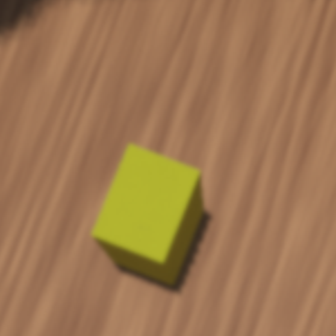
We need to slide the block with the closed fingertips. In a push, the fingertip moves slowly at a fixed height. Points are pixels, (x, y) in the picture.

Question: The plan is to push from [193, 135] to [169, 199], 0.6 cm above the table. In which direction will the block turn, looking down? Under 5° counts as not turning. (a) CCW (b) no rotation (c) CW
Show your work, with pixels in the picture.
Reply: In the picture, it goes mostly down.
The center of mass is at [153, 220]. Projected to the push's height, it's at [157, 230].
The push's line passes through the center of mass.
Pushing down, through the center of mass, slides it with almost no turn.
Answer: b
